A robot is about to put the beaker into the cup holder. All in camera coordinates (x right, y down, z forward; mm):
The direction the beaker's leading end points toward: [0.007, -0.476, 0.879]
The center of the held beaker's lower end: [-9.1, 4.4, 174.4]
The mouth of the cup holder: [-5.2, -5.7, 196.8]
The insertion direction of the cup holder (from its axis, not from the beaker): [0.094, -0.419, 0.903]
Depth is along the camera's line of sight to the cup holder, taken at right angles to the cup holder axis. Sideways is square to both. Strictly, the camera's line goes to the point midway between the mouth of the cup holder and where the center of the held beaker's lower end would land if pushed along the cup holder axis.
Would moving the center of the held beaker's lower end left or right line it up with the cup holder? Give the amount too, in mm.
Right, 1.6 mm
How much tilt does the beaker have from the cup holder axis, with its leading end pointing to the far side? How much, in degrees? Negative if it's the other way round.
-2
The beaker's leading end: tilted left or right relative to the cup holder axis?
Left
